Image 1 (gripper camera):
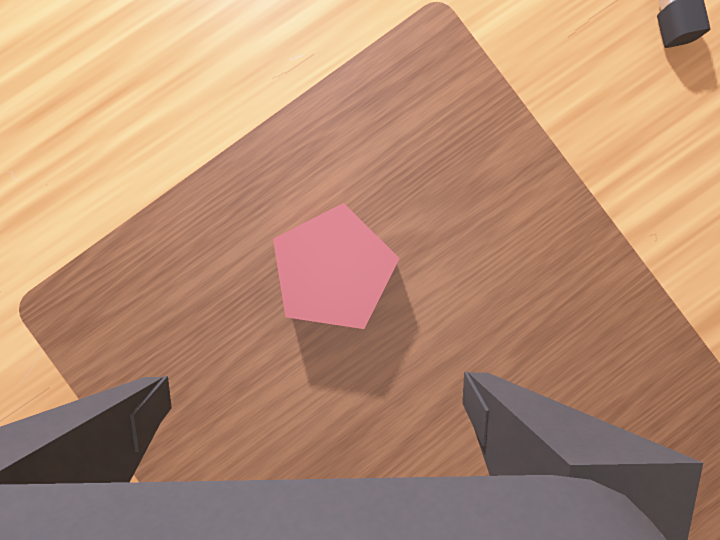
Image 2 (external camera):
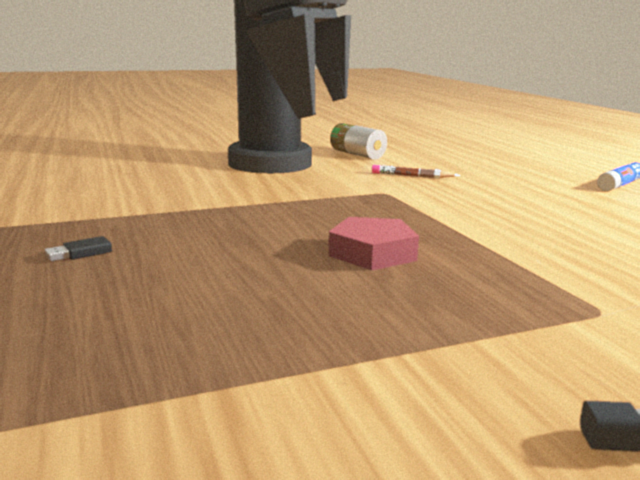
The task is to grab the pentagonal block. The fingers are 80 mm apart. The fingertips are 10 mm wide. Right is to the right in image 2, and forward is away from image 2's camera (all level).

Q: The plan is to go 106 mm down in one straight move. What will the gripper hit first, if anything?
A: The table
